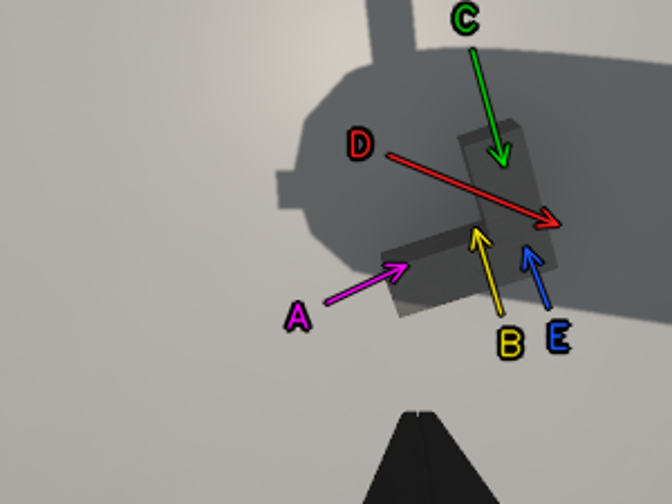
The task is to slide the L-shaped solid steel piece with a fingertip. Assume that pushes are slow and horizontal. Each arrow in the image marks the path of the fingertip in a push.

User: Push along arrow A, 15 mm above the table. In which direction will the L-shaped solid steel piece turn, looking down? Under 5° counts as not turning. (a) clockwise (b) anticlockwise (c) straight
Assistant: c
